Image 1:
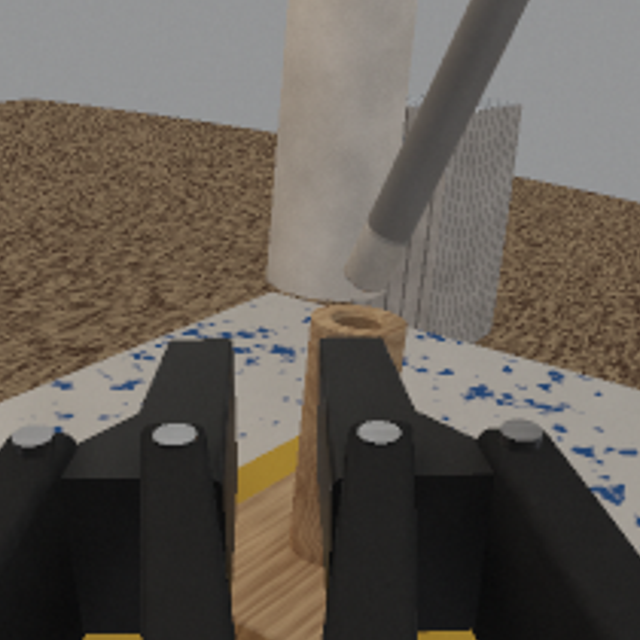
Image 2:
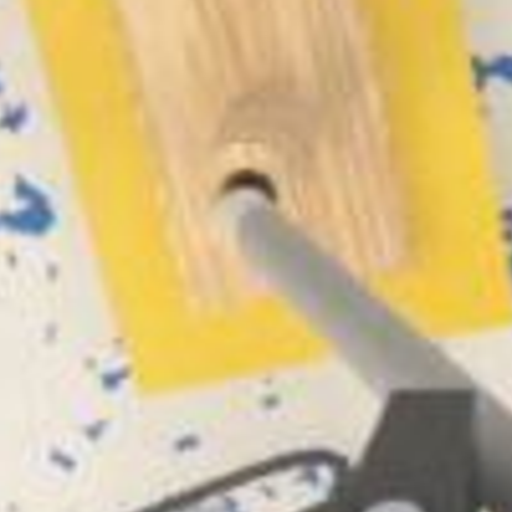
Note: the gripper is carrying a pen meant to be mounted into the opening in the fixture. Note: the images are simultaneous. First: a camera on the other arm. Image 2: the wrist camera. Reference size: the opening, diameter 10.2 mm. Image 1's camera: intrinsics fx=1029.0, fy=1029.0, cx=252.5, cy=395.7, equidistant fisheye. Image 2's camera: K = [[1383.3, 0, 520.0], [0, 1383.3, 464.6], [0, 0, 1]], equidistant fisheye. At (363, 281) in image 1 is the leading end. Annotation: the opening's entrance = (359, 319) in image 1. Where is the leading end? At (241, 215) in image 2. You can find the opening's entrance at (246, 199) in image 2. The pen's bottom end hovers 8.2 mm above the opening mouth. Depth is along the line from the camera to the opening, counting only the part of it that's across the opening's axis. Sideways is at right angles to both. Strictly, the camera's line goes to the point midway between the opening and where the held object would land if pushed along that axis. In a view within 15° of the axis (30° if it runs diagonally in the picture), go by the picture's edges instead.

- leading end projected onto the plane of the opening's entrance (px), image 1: (358, 319)
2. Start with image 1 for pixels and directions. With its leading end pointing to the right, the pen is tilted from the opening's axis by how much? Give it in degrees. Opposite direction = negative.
-18
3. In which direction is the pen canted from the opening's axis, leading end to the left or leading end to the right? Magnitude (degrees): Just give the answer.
18° left
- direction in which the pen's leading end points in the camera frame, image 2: [-0.44, -0.41, 0.80]
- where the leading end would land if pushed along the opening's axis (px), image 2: (246, 200)
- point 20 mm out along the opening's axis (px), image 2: (232, 236)
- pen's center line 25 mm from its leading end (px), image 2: (284, 256)
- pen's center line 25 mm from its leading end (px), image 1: (412, 179)
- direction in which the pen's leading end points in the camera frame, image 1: [-0.34, 0.74, 0.58]
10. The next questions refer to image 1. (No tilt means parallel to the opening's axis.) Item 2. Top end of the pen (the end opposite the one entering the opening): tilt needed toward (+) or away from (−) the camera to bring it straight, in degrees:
-13°
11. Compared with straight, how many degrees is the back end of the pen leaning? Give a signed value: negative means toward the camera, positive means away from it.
-13°
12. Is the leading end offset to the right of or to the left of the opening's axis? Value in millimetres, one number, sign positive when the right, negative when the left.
0
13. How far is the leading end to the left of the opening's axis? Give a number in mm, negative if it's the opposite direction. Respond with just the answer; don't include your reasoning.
0
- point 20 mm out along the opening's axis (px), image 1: (369, 226)
